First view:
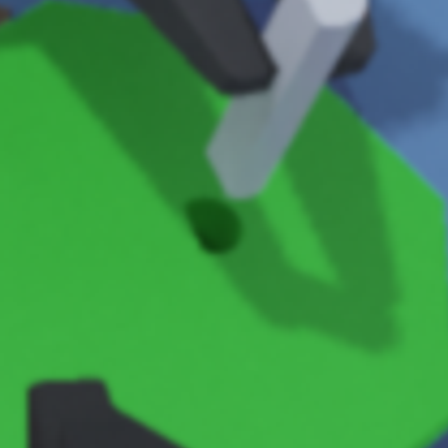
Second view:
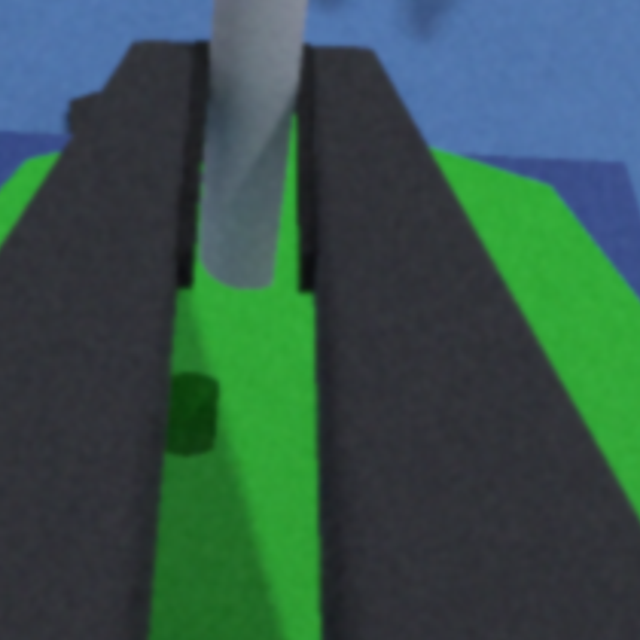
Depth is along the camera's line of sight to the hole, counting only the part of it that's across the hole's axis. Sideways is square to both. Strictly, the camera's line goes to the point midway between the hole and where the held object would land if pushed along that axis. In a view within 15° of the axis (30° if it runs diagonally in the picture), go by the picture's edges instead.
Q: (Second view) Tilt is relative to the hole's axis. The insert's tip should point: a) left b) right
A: b
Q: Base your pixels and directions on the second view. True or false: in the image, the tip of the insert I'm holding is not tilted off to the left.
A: False
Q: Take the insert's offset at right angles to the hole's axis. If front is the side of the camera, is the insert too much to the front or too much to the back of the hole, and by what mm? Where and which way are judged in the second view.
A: Too much to the back, 4.1 mm.
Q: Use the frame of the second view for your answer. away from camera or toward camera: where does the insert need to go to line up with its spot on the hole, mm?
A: toward camera, 4.1 mm
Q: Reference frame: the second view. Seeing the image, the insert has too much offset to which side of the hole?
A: The right
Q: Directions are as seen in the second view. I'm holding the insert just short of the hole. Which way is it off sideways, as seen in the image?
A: Right.
